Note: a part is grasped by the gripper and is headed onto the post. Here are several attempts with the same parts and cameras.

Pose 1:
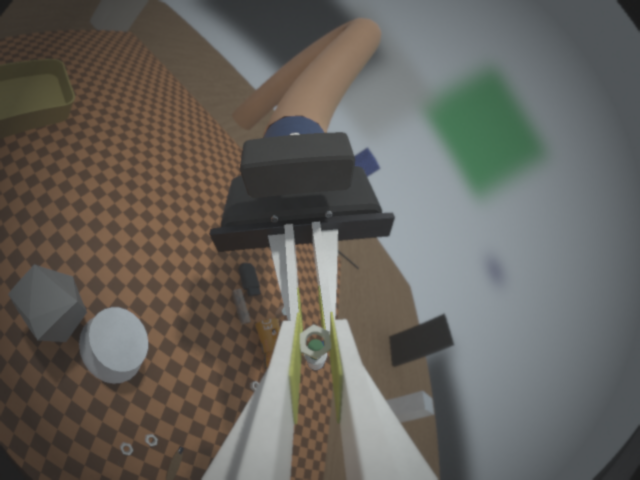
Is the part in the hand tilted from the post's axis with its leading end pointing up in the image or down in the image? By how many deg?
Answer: 0 degrees

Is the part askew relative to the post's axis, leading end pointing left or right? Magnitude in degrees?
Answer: 0 degrees
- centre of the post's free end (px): (315, 346)
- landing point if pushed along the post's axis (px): (315, 346)

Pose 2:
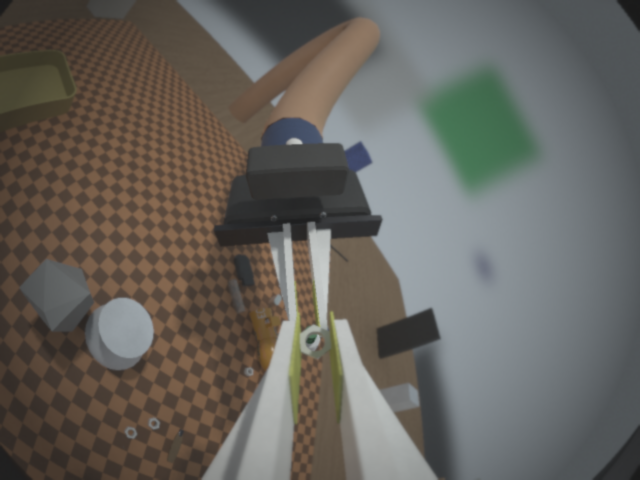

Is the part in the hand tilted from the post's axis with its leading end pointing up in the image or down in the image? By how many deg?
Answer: down, 2 degrees

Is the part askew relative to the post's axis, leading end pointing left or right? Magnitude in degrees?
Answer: right, 3 degrees
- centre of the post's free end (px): (311, 332)
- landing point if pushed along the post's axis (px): (312, 350)

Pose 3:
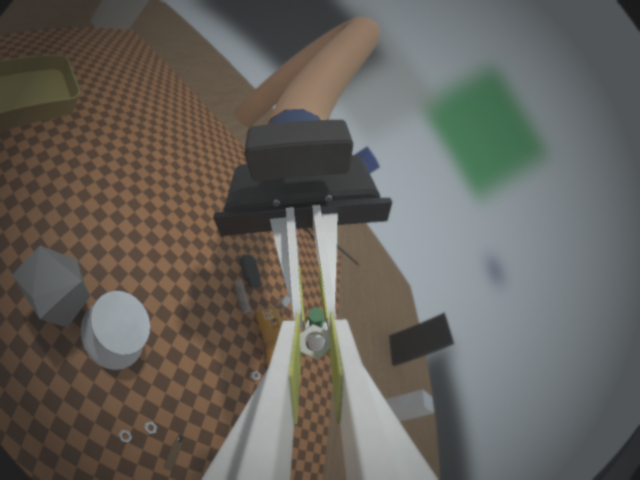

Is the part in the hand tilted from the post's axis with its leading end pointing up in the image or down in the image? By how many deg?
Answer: 0 degrees

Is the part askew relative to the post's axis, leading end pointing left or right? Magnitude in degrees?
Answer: right, 2 degrees
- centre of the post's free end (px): (316, 314)
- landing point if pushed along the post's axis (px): (315, 346)
